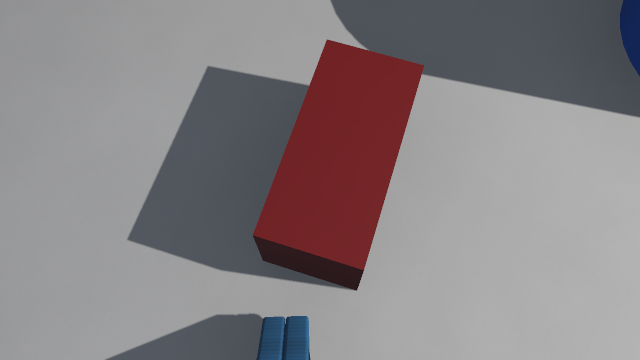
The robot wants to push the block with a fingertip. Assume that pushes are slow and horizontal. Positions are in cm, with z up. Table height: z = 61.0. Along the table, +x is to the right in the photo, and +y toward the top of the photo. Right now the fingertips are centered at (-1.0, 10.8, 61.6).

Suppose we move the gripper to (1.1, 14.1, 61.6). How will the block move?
It slides, and turns counterclockwise by about 15° (seen from above).
